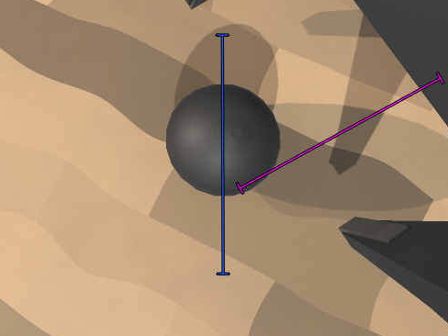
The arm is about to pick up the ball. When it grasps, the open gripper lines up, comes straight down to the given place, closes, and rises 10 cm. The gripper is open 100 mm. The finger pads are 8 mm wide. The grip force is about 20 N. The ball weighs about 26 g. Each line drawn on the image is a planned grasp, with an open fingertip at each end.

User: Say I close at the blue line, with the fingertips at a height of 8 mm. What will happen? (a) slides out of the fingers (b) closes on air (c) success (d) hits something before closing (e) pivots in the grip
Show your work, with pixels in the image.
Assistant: Open fingertips: [223, 273] and [222, 35]
Way in: clear.
The fingers overlap it by 35 mm from their tips.
Width at the pads: 42 mm
Once gripped, the pads press on it head-on.
Weight: about 26 g
Center of mass: [221, 139], 4 mm horizontally from the middle of where it's gripped
The pads can hold that.
Answer: c
